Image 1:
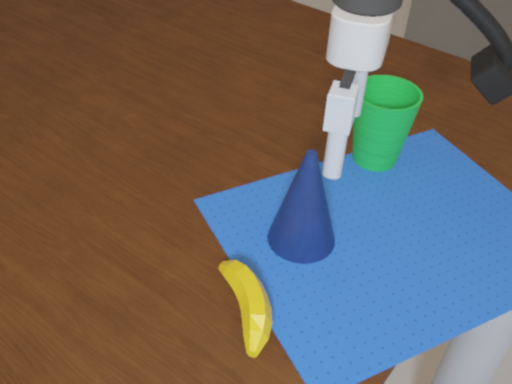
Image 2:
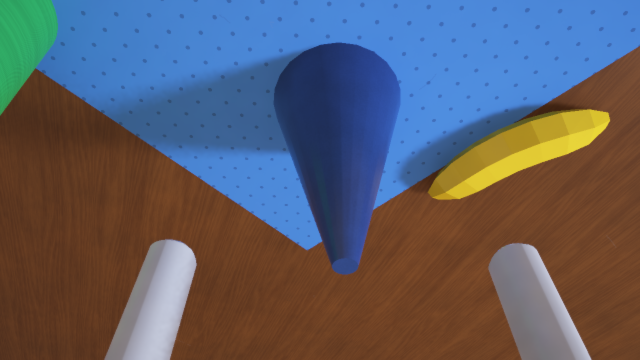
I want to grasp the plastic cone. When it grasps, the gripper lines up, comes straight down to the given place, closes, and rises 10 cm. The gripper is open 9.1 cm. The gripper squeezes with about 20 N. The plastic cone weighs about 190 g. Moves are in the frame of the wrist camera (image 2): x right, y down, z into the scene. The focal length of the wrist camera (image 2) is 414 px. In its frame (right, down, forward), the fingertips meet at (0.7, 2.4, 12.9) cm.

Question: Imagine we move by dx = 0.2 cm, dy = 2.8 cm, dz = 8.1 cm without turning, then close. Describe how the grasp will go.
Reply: The fingers miss it, and close on air.
